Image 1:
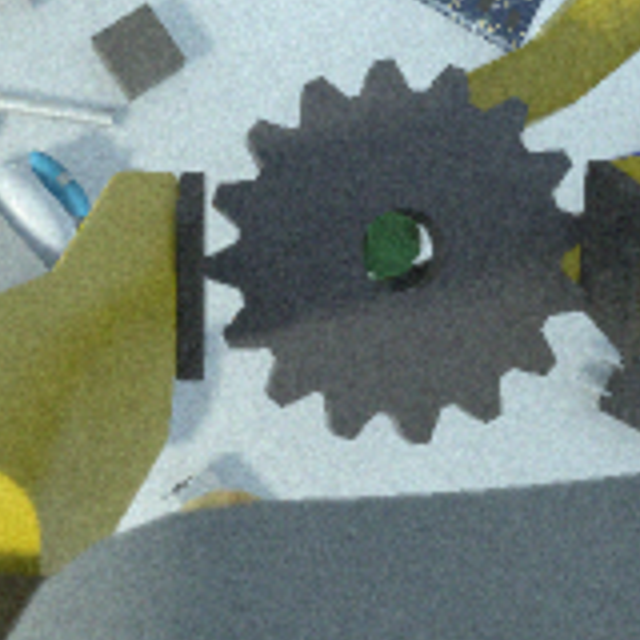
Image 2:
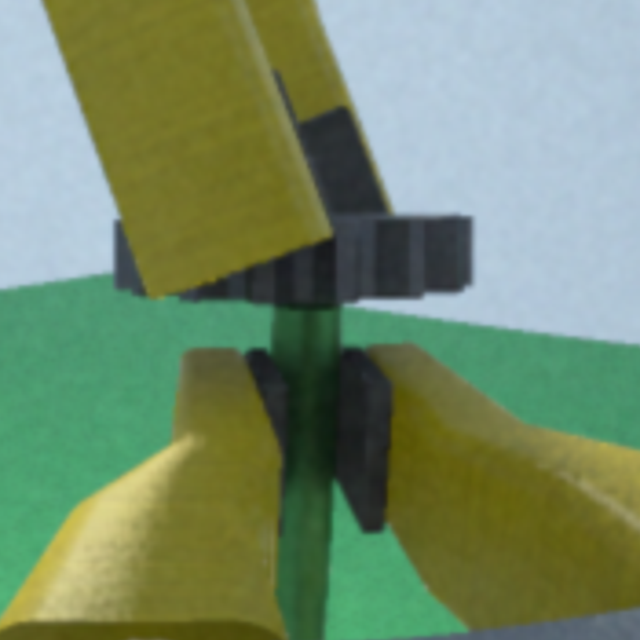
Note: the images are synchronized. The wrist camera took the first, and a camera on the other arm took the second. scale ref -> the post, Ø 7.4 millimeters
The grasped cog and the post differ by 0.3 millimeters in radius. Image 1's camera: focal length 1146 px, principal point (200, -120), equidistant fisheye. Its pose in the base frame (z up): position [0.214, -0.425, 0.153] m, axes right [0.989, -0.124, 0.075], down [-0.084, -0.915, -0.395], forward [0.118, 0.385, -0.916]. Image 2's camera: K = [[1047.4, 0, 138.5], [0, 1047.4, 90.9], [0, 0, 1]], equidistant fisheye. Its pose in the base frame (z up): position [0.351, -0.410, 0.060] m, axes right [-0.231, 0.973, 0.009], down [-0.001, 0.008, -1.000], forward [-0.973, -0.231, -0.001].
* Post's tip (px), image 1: (389, 239)
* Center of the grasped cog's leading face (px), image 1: (392, 253)
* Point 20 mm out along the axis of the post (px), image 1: (423, 222)
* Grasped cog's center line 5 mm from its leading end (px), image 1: (400, 251)
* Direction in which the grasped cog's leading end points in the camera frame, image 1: [0.02, 0.36, 0.93]
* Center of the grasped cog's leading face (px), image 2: (293, 287)
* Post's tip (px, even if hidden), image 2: (307, 292)
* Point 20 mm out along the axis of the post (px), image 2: (310, 102)
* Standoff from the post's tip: 1 mm
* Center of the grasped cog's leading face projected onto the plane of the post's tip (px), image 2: (293, 292)
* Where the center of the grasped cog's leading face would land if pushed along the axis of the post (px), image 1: (391, 254)

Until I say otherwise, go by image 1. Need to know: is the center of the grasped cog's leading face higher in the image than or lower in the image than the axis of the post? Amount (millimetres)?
1 mm lower

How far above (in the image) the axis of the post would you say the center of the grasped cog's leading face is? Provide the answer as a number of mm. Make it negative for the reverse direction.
-1

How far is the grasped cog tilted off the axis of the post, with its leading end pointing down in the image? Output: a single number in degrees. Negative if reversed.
-1.4

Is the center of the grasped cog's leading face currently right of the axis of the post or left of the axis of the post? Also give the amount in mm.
0 mm

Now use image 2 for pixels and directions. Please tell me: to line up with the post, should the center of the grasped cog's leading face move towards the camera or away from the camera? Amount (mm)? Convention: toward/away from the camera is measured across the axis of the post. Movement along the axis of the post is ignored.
0 mm
